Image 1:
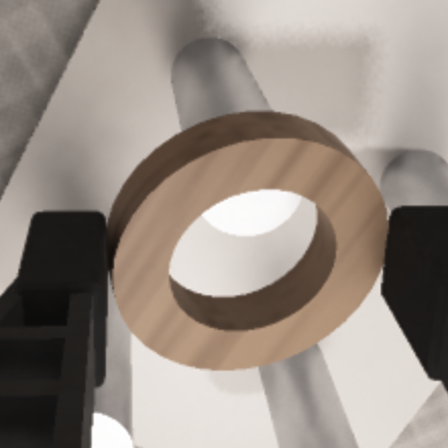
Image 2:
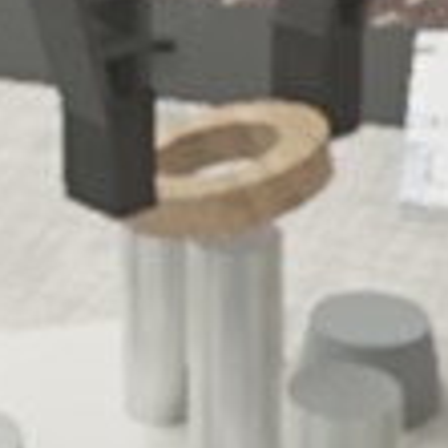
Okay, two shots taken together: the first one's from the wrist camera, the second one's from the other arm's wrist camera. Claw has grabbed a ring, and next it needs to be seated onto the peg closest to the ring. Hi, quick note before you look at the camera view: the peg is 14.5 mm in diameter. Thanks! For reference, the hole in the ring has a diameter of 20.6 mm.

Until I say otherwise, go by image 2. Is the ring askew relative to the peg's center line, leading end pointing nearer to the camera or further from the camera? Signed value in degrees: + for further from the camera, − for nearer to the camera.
-1
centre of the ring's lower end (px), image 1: (238, 231)
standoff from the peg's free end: 5.3 mm
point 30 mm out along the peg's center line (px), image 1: (290, 300)
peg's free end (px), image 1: (248, 184)
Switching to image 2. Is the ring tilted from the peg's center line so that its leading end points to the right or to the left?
right
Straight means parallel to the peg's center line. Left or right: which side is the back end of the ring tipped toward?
Left
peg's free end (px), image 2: (236, 234)
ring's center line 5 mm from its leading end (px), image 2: (218, 160)
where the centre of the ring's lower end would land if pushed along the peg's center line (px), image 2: (225, 222)
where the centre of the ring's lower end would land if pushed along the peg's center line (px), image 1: (233, 214)
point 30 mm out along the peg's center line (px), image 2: (236, 44)
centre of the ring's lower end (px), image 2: (225, 190)
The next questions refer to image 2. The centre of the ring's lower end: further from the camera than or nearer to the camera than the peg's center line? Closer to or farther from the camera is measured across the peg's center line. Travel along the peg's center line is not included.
further
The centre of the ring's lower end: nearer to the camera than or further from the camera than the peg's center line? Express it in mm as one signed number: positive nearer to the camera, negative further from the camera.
-4.3
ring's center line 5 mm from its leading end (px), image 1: (249, 254)
